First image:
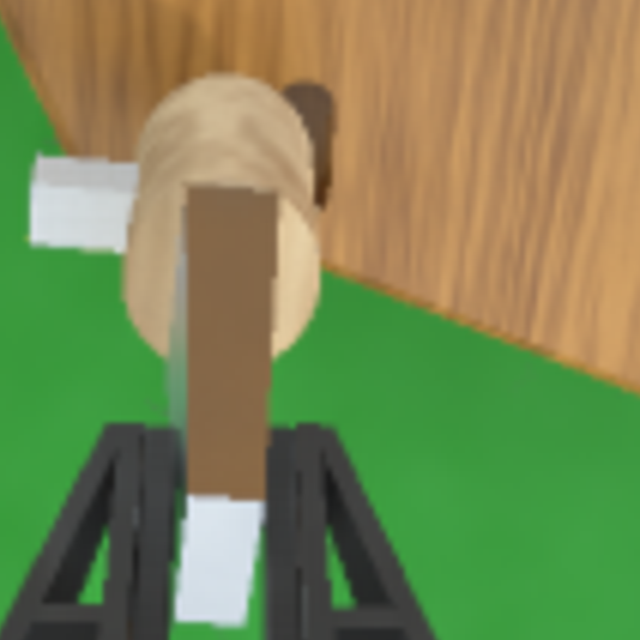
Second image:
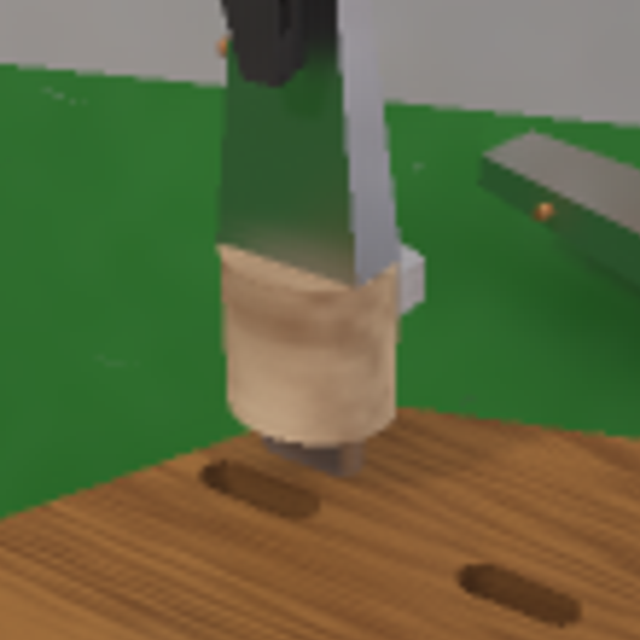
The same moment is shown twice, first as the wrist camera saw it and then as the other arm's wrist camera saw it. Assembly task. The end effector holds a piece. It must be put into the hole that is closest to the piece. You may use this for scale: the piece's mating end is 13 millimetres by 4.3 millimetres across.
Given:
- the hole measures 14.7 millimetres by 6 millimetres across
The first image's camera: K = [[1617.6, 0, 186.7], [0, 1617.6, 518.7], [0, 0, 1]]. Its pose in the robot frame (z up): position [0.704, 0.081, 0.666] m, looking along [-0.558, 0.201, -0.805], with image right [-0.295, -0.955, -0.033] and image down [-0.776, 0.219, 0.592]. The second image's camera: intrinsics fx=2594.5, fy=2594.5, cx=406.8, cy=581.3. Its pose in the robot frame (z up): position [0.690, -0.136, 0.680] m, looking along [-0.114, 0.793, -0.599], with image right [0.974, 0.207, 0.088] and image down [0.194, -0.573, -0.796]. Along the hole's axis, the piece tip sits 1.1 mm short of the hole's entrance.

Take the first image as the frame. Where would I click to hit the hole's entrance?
(302, 151)
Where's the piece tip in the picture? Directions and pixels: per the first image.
(223, 134)
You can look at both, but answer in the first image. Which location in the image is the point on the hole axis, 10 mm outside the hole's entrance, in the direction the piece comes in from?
(304, 195)
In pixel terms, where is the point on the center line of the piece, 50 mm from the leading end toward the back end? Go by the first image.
(218, 462)
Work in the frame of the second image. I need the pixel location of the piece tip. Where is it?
(313, 456)
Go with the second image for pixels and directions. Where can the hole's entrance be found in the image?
(259, 489)
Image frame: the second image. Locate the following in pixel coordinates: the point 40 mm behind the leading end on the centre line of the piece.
(304, 127)
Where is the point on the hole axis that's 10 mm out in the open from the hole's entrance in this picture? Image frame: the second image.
(264, 414)
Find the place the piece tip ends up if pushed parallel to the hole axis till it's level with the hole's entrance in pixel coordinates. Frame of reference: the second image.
(313, 464)
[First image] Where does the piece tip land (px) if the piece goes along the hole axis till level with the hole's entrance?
(223, 129)
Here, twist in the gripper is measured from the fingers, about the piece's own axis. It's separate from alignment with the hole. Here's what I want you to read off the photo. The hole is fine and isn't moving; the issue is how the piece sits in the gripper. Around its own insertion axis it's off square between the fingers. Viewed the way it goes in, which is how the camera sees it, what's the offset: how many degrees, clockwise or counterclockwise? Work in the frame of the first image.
5.3 degrees clockwise
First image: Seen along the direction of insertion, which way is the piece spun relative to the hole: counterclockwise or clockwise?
It's spun clockwise.
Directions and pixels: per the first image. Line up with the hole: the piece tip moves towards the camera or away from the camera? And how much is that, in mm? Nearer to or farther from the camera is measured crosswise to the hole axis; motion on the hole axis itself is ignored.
Away, 2.5 mm
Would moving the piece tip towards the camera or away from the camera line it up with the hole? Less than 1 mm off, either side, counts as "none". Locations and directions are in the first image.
Away
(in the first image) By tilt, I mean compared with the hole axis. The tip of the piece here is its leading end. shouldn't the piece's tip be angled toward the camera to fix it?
no
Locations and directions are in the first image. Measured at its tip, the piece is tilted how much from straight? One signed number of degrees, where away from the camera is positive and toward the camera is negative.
-5.7°
